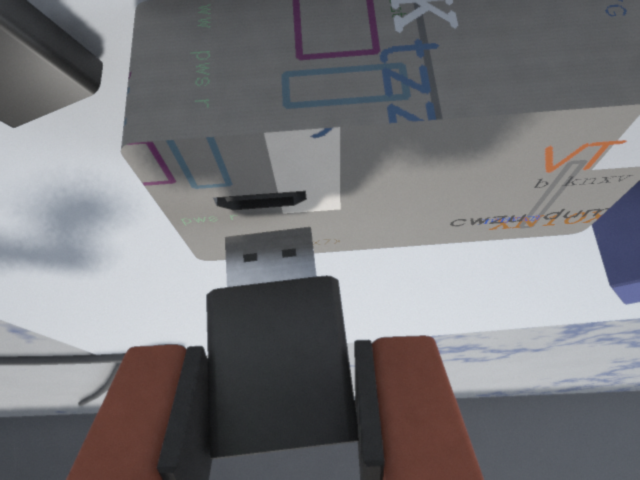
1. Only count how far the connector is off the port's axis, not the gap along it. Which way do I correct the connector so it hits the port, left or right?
left

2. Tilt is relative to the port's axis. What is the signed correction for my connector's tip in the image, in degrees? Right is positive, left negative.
3°

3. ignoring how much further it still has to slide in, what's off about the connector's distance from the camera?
it's too far
